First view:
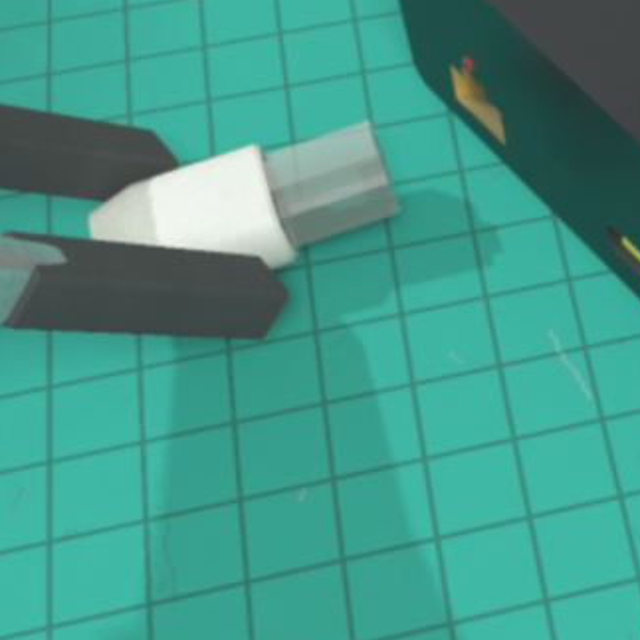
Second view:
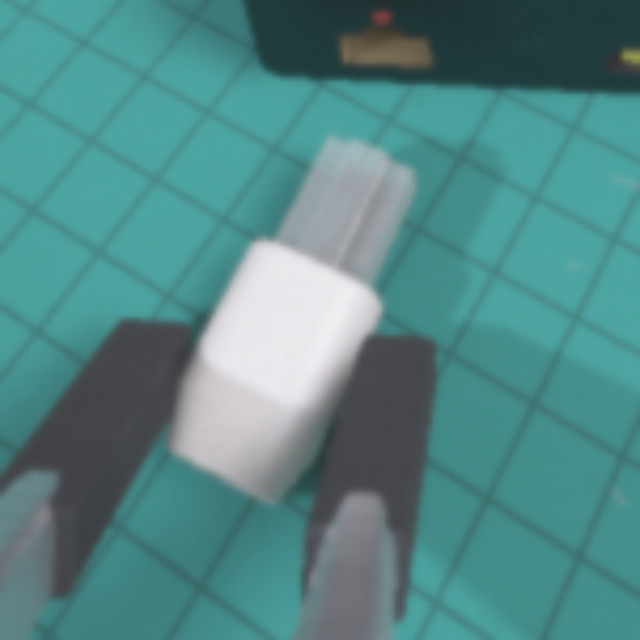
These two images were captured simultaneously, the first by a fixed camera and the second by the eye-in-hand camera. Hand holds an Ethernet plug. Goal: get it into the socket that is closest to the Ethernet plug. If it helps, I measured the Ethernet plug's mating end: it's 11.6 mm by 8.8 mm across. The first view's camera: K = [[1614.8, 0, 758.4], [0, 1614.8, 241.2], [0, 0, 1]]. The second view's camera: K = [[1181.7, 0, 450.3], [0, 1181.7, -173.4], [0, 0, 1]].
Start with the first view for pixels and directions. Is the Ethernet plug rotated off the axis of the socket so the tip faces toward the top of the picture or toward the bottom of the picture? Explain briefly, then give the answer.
Tip at (385, 165)
30 mm back along its center line: (169, 238)
If it were straight, that would be at (188, 282)
The difference has a component of 49.1 px toward the top of the picture
At about 7.74 px/mm, that's 49.1 / 7.74 = 6.3 mm
Its back end leans asin(6.3 / 30) = 12° that way, so its tip points toward the bottom of the picture
So: Down

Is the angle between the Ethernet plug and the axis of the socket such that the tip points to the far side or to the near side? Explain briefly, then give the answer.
If it were straight, the Ethernet plug would be seen about 76° from end-on
It's seen about 93° from end-on
Its back end leans 93 - 76 = 17° to the far side, so its tip points to the near side
So: Near side

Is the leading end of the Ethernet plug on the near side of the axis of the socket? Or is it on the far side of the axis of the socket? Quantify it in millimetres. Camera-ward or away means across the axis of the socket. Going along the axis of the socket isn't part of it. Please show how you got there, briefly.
The first view: tip at (385, 165), socket at (477, 105)
The second view: tip at (373, 161), socket at (385, 50)
Let g be the gap along the axis, d the offset away from the first view's camera, and s the offset downward in the first view
s ≈ 0.7 mm
In the first view it looks 14.9 mm out along the axis: 0.95 g + 0.31 d = 14.9
In the second view it looks 0.1 mm across the axis (right is positive): -0.54 d + 0.84 s = 0.1
Solving: g = 15.4 mm, d = 0.9 mm
So: Far side, 0.9 mm

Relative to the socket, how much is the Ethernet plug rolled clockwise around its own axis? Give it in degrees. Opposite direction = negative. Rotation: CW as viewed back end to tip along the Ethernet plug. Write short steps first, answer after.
Across its tip, its midline runs from (376, 135) to (395, 197)
Matched to the socket, that would run from (376, 135) to (395, 197)
So it's rolled about 0°
So: 0

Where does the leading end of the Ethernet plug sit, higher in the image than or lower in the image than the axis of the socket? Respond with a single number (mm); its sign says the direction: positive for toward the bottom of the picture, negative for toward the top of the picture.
0.7

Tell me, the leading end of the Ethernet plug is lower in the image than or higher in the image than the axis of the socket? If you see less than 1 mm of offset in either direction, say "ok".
ok

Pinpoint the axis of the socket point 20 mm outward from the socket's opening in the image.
(355, 177)

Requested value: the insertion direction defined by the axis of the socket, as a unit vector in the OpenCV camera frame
[0.76, -0.52, 0.40]

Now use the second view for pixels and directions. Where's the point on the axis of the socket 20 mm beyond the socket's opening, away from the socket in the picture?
(369, 192)

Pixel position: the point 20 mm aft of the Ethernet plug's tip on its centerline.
(299, 313)

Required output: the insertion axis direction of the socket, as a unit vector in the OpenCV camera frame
[0.07, -0.75, 0.66]

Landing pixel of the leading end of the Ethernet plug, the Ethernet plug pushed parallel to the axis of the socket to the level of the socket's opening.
(386, 55)

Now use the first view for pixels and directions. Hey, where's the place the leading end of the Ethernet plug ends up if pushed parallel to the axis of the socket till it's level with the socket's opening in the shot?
(478, 110)

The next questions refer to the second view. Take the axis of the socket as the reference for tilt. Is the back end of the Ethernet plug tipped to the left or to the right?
left

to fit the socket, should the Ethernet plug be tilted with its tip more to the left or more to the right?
left
